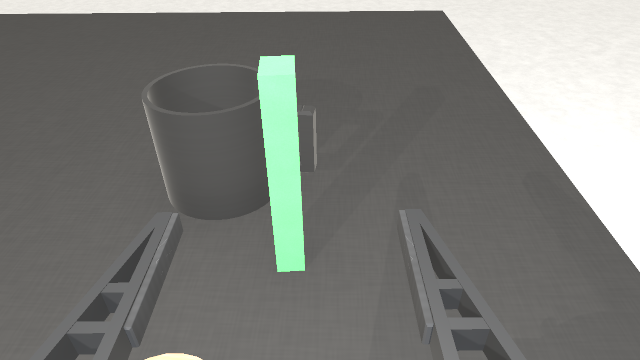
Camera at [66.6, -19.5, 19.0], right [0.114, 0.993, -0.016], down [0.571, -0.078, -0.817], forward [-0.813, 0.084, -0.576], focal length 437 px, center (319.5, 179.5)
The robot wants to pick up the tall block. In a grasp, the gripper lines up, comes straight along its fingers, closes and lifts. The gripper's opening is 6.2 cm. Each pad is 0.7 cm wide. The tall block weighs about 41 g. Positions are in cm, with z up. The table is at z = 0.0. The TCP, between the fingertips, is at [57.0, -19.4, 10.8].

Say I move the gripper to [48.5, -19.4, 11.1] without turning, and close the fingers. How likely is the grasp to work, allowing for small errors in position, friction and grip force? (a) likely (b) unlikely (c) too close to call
c

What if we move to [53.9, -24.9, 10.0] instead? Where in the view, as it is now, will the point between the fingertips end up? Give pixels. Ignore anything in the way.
[126, 195]

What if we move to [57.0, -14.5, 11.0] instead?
[455, 200]
